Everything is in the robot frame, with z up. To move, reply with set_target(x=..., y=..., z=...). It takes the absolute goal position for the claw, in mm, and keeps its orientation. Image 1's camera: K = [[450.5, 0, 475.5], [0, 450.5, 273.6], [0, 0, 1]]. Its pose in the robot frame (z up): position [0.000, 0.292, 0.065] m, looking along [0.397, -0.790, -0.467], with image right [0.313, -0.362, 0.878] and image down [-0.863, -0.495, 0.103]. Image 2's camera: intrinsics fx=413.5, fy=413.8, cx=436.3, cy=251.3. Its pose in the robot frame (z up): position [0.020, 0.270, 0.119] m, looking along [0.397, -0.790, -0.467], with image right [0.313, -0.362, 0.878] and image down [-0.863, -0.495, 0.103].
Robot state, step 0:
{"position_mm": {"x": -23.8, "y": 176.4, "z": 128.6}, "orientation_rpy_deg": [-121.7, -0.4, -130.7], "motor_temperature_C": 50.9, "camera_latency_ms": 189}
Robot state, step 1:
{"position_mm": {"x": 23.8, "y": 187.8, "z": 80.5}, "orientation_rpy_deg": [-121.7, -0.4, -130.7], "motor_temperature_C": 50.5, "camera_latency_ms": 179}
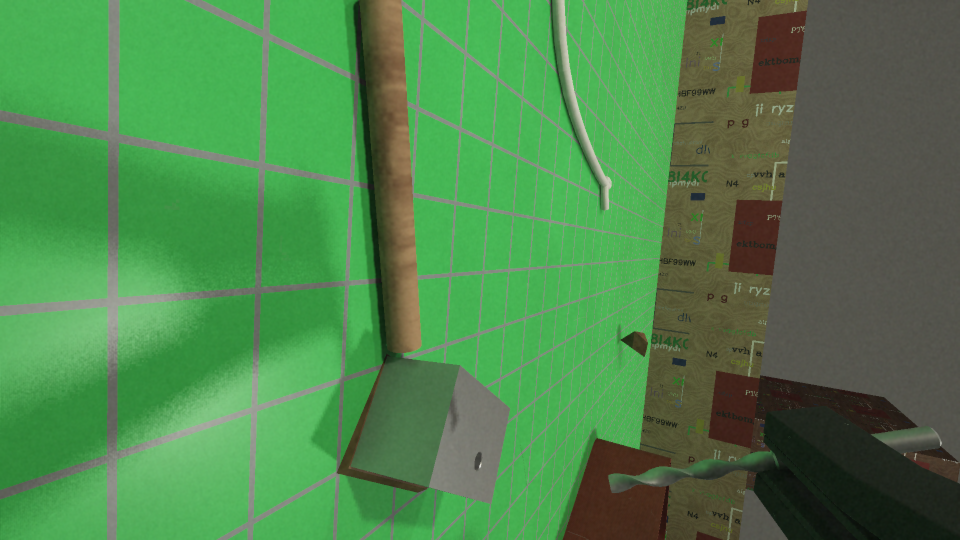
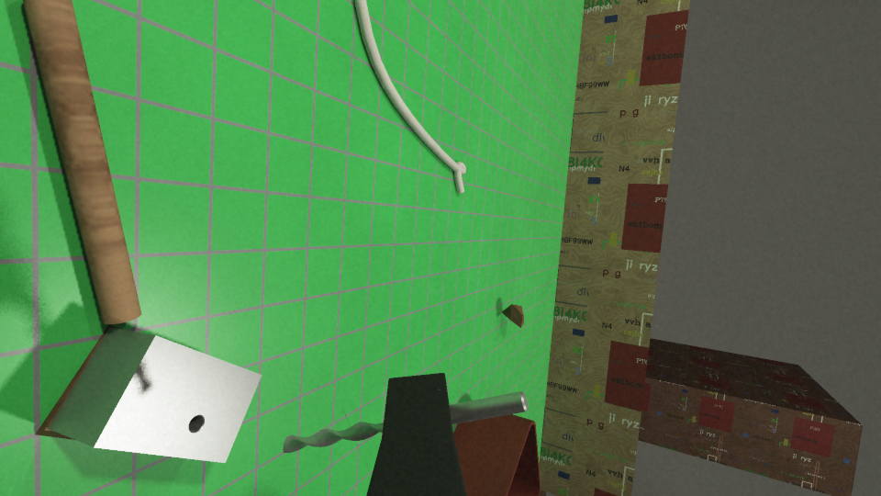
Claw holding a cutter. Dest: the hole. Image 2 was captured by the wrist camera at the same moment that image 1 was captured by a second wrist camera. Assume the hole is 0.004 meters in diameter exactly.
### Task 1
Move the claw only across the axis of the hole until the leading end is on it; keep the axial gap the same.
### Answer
set_target(x=22.5, y=187.9, z=80.6)
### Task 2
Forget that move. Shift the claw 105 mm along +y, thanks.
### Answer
set_target(x=23.8, y=292.8, z=80.5)
